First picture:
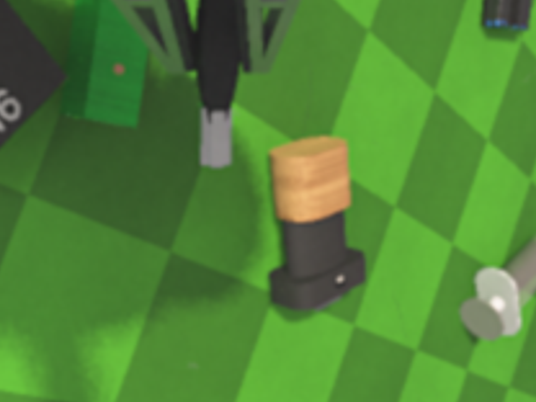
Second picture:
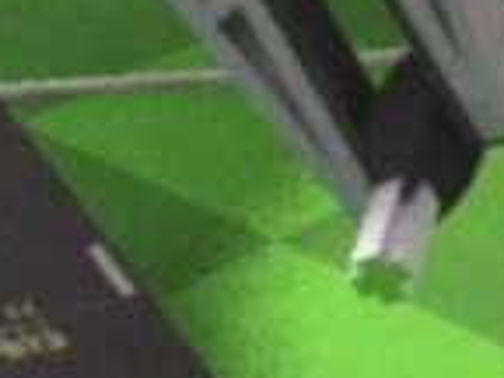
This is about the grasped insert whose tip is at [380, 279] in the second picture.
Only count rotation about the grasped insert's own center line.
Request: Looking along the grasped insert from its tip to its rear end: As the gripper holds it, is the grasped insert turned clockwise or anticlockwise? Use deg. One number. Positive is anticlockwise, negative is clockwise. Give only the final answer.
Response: -15.9
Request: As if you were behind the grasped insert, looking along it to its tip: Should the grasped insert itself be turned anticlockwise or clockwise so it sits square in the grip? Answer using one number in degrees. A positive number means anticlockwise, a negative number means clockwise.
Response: -15.9
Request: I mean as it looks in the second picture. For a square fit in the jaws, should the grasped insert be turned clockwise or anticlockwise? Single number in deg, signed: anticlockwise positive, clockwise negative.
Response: 15.9
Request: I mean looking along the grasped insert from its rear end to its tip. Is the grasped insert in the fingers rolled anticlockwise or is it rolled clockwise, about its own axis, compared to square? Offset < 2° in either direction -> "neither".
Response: anticlockwise
